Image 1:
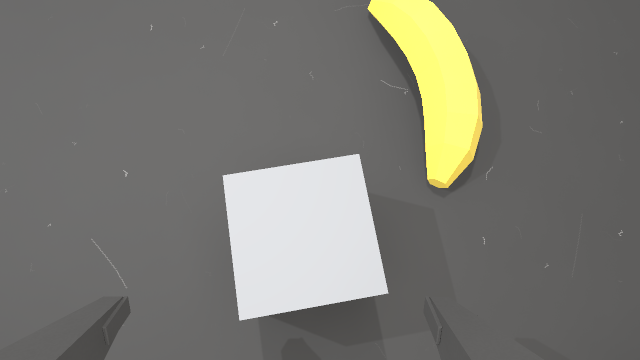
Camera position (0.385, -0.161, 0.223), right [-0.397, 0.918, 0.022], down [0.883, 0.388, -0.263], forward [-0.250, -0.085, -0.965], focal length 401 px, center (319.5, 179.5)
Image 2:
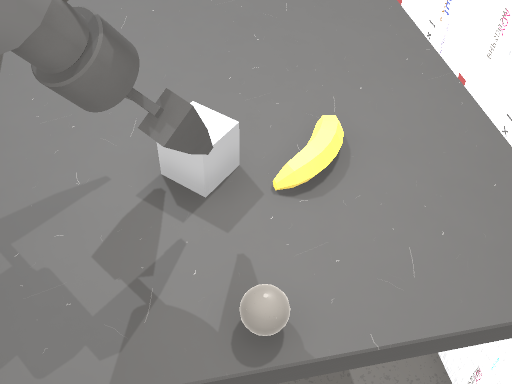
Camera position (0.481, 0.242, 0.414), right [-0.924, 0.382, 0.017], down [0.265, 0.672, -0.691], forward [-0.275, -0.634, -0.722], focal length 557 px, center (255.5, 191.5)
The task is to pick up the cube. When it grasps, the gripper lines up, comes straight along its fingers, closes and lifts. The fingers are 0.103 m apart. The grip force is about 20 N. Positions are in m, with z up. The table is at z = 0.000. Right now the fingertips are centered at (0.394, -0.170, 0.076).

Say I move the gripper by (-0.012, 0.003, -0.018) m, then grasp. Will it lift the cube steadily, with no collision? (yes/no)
yes
